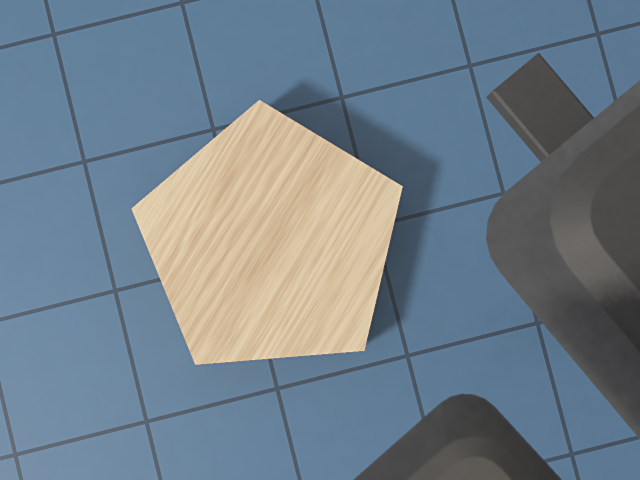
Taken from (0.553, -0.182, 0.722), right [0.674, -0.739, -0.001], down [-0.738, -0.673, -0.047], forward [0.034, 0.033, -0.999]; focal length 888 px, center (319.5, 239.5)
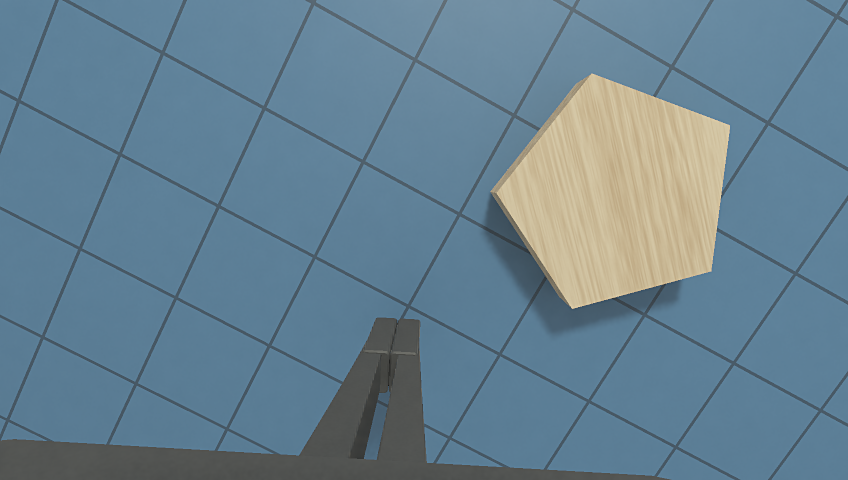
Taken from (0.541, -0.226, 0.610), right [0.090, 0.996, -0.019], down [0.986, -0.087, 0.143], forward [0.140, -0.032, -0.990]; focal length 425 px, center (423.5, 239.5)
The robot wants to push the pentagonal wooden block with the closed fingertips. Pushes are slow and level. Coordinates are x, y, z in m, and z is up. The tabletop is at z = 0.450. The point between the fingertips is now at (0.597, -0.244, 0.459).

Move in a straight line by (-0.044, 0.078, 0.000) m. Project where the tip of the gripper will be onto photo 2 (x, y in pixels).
(606, 198)

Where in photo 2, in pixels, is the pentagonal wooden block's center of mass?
(610, 196)

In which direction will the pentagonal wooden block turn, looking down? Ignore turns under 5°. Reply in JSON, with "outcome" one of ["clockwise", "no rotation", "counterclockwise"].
{"outcome": "no rotation"}
